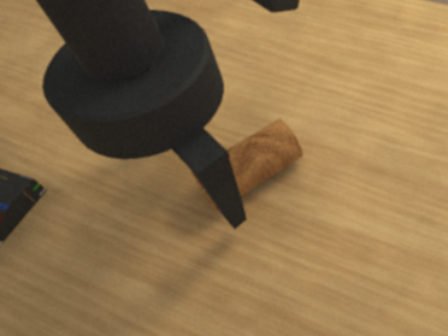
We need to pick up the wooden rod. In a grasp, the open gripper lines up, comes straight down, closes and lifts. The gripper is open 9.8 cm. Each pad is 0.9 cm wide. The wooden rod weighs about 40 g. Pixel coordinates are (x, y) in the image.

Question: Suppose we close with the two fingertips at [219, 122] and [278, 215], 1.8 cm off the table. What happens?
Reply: It's held firmly, and lifts cleanly.
